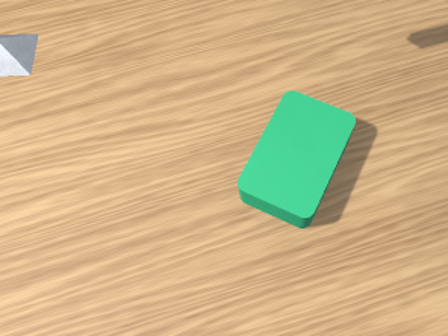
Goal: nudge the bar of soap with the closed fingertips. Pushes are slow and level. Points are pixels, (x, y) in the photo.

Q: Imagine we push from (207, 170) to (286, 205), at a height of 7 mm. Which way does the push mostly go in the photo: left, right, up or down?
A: right

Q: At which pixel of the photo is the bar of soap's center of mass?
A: (297, 158)

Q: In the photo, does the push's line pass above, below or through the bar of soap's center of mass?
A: Below it

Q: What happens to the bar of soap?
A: It slides, and turns counterclockwise by about 35° (seen from above).
